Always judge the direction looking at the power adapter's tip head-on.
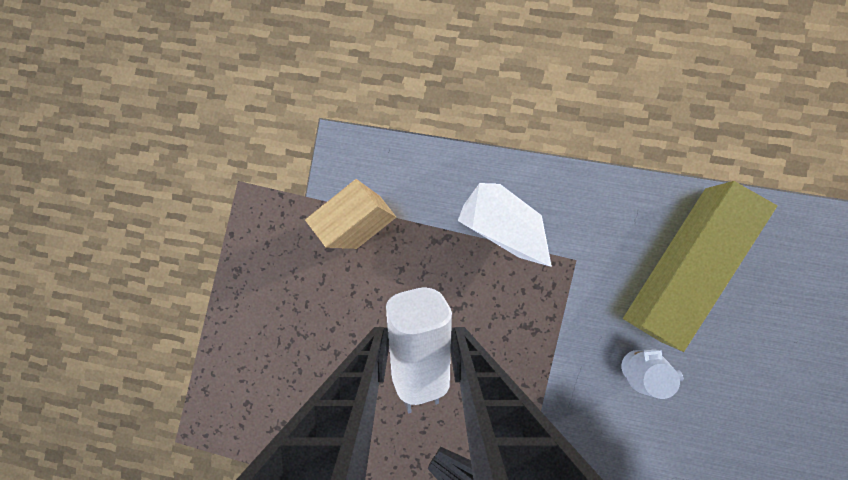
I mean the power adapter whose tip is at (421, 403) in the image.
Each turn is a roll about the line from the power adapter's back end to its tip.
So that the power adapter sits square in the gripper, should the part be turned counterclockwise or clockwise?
Counterclockwise
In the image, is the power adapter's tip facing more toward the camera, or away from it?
Away
